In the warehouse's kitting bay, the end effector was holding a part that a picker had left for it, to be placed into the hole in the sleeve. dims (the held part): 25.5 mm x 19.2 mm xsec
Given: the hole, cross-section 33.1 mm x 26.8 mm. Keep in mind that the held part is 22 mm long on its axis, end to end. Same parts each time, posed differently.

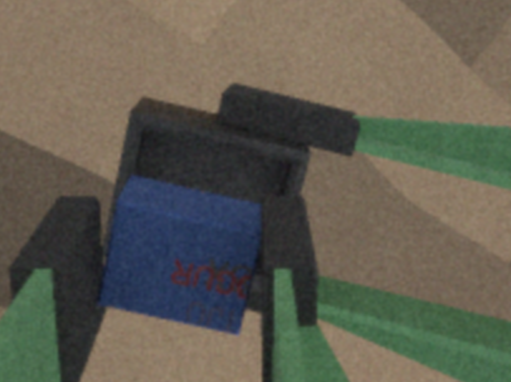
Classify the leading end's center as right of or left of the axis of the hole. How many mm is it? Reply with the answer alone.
2.9 mm left

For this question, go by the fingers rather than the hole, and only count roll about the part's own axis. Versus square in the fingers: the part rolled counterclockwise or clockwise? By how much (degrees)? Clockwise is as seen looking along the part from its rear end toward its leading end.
14° clockwise

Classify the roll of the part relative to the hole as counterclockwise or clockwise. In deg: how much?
0°

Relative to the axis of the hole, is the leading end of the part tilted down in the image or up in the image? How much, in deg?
0°
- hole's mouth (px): (204, 205)
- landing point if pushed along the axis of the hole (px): (191, 210)
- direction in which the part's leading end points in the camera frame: [0.00, -0.24, 0.97]

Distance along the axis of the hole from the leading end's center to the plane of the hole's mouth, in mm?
Can't tell exactly from nearly end-on: probably 15 to 35 mm. A look from the side would settle it.

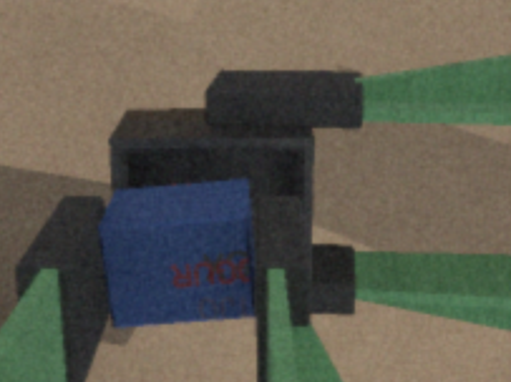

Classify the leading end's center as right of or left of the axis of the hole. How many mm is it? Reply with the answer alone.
4.6 mm left

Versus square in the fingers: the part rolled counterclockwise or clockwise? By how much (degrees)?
5° counterclockwise

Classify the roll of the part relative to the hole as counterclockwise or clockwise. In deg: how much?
5° counterclockwise

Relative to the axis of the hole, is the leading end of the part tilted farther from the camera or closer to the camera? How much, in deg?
0°
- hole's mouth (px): (212, 219)
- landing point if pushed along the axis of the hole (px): (188, 223)
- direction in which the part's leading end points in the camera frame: [0.02, -0.32, 0.95]
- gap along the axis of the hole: 3.6 mm

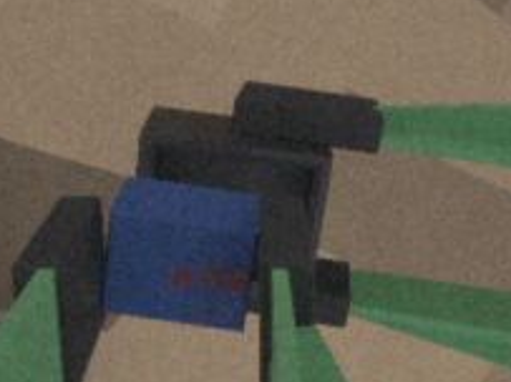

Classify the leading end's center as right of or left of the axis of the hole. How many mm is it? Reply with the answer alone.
7.4 mm left

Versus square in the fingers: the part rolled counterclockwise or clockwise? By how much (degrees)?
9° clockwise

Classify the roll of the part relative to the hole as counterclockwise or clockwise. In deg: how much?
1° clockwise

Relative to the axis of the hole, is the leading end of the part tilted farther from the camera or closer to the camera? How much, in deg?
1° farther
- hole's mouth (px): (226, 221)
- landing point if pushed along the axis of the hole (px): (192, 211)
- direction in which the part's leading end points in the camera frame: [0.03, -0.30, 0.95]
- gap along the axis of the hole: 11.6 mm

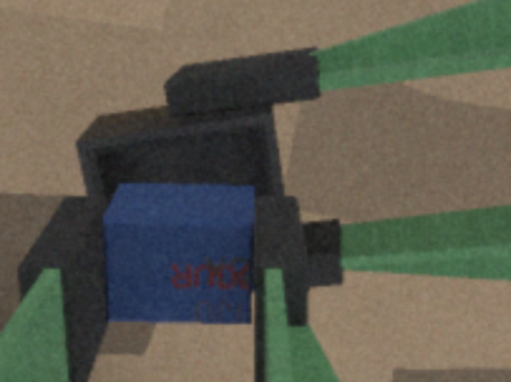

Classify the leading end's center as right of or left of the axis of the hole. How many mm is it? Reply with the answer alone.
1.1 mm right

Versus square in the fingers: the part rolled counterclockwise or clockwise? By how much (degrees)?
1° clockwise

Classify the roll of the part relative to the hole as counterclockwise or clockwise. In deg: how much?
10° clockwise

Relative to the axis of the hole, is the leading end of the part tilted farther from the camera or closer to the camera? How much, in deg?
1° closer
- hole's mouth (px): (187, 206)
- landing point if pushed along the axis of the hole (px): (190, 217)
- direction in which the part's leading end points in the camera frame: [0.02, -0.32, 0.95]
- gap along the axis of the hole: 7.8 mm

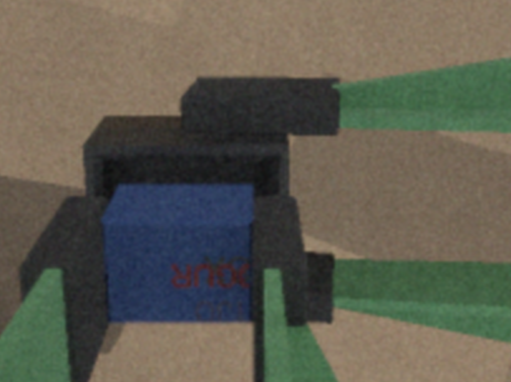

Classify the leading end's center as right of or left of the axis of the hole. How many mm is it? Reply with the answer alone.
0.0 mm

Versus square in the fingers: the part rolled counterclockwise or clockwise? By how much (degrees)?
0°

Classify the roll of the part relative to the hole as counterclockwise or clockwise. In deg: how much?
0°

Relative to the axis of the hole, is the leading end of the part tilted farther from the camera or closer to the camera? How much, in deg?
0°
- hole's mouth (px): (187, 227)
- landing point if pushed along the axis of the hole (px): (187, 227)
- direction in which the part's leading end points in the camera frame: [0.02, -0.32, 0.95]
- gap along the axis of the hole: 1.8 mm

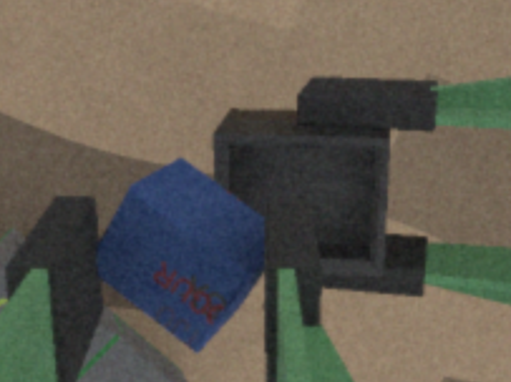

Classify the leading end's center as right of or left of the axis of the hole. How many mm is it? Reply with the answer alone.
15.5 mm left

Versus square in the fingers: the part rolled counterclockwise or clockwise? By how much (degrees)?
32° clockwise

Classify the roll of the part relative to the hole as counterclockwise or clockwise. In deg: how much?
31° clockwise
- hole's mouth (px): (299, 206)
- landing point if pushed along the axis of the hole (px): (236, 182)
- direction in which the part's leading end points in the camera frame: [0.37, -0.28, 0.89]
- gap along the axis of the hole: 32.7 mm

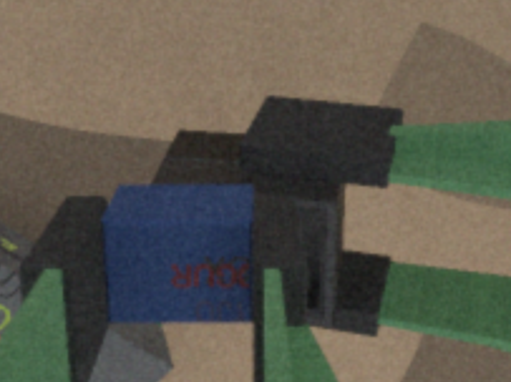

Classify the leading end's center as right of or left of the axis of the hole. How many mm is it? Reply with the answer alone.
12.8 mm left

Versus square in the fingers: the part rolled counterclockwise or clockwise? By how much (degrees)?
0°

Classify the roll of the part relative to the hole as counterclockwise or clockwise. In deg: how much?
0°

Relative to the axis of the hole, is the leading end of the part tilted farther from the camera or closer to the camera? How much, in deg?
18° farther
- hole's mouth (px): (242, 259)
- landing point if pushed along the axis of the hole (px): (202, 192)
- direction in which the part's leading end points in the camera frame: [0.02, -0.32, 0.95]
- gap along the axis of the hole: 13.7 mm

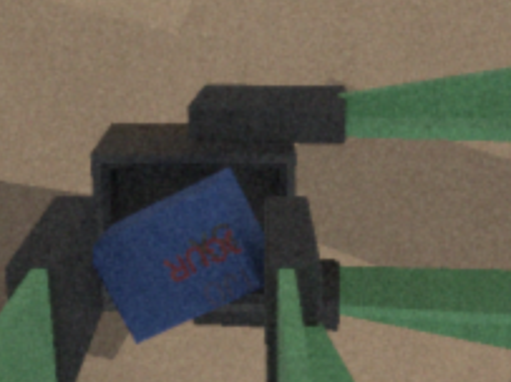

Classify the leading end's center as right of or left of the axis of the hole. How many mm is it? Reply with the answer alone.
0.1 mm right

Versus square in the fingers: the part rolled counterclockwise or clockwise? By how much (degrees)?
27° counterclockwise

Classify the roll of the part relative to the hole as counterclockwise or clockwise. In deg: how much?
27° counterclockwise

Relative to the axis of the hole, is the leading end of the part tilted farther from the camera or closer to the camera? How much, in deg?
6° farther
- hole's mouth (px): (194, 235)
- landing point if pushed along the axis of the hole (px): (195, 234)
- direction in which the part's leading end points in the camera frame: [0.13, -0.20, 0.97]
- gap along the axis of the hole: 2.0 mm
